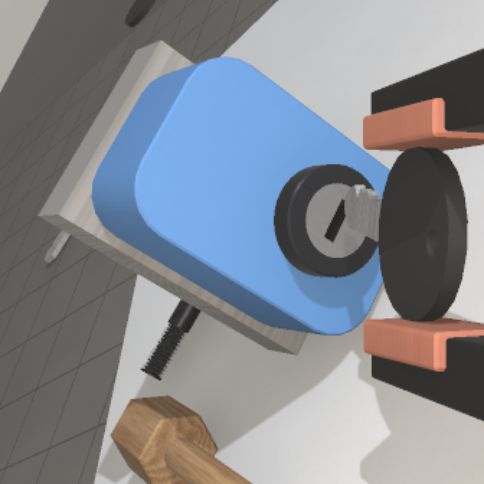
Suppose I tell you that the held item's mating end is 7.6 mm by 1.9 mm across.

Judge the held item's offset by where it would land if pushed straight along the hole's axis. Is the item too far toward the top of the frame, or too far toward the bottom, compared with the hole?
Too far toward the top

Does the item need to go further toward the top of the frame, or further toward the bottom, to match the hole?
Further toward the bottom

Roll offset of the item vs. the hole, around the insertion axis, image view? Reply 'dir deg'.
ccw 30

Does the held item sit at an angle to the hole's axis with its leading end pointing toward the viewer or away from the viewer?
Away

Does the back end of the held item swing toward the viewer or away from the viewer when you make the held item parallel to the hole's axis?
Away

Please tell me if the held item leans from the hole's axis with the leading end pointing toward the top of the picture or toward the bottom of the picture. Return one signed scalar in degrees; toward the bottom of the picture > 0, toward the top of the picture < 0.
-10

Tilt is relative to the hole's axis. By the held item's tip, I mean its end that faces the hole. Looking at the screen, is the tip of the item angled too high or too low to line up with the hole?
Too high

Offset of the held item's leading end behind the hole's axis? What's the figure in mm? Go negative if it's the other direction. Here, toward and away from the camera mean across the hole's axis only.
-1

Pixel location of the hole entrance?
(337, 220)

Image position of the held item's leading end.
(349, 203)

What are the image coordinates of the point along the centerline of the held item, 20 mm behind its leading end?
(391, 221)

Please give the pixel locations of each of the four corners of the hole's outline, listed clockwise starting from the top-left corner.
(342, 198), (351, 204), (332, 242), (323, 236)

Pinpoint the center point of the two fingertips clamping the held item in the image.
(401, 234)

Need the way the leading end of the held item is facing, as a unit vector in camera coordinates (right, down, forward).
[-0.34, -0.14, 0.93]

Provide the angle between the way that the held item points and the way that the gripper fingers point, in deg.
11°

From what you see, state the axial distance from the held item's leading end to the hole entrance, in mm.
5 mm

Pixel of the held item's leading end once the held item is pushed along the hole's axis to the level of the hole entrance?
(333, 203)

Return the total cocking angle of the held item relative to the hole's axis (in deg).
18°
